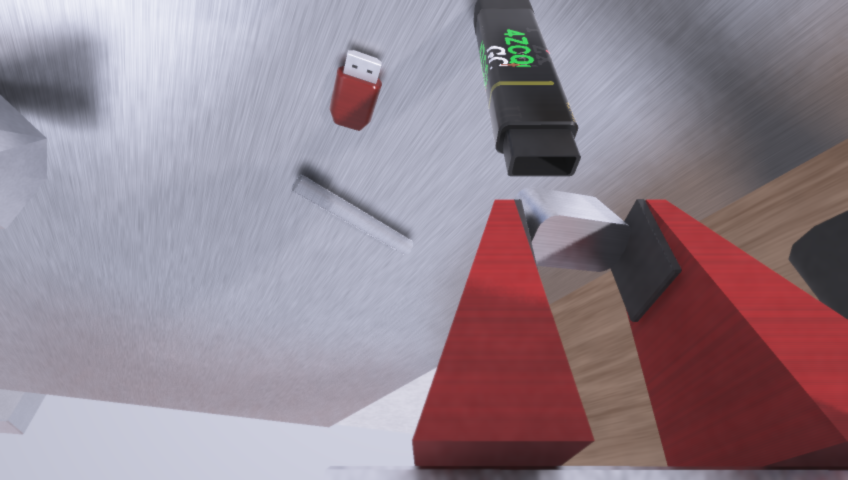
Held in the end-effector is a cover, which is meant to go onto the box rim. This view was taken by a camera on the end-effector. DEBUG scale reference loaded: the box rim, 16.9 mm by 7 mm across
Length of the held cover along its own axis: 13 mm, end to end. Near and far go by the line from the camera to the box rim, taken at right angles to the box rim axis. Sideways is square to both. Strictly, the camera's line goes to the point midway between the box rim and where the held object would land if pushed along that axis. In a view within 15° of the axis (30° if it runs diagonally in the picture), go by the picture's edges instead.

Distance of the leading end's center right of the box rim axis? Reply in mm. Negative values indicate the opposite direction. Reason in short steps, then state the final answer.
Leading end at (552, 214), box rim at (543, 165)
Gap along the axis ≈ 14.1 mm
Pushed straight on, it lands at (541, 172)
Its miss has a component of 4.0 px left
Scale that way ≈ 4.24 px/mm
Offset = 4.0 / 4.24 = 0.9 mm
Answer: -0.9
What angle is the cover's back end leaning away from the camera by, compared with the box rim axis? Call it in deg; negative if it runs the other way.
-13
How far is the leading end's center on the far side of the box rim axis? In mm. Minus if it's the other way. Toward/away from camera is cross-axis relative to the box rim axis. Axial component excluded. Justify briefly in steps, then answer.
Leading end at (552, 214), box rim at (543, 165)
Gap along the axis ≈ 14.1 mm
Pushed straight on, it lands at (541, 172)
Its miss has a component of 5.4 px away from the camera
Scale that way ≈ 2.85 px/mm
Offset = 5.4 / 2.85 = 1.9 mm
Answer: 1.9
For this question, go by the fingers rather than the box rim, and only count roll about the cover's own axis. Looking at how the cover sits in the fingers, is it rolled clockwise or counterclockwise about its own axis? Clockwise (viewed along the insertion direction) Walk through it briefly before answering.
Across its leading end, its midline runs from (542, 236) to (563, 191)
Square in the fingers, that would run from (547, 236) to (557, 191)
So it's rolled about 14° clockwise
Answer: clockwise
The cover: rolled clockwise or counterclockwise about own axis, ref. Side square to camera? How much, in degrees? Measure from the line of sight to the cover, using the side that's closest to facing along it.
32 deg counterclockwise
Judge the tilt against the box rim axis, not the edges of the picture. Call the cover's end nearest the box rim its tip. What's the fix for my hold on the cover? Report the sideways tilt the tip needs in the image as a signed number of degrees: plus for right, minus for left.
17°
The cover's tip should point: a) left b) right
b
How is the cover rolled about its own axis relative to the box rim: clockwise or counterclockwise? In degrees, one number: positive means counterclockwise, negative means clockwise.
-16
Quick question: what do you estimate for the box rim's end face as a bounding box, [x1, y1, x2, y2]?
[506, 154, 582, 176]
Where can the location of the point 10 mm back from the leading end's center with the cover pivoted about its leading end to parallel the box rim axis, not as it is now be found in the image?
(561, 249)
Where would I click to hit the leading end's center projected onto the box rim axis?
(555, 208)
